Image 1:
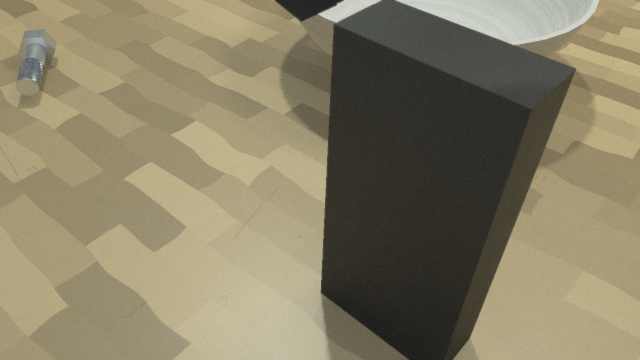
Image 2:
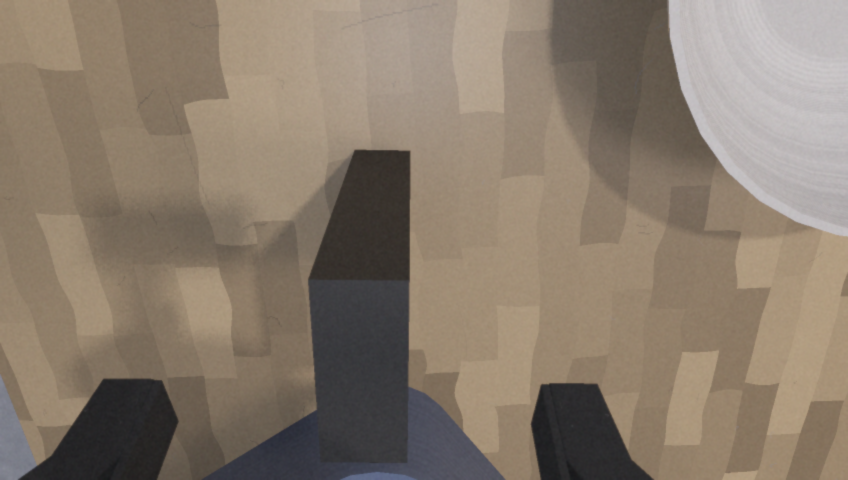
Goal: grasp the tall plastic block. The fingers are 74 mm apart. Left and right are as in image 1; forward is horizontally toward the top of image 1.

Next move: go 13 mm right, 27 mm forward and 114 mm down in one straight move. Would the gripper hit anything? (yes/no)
yes
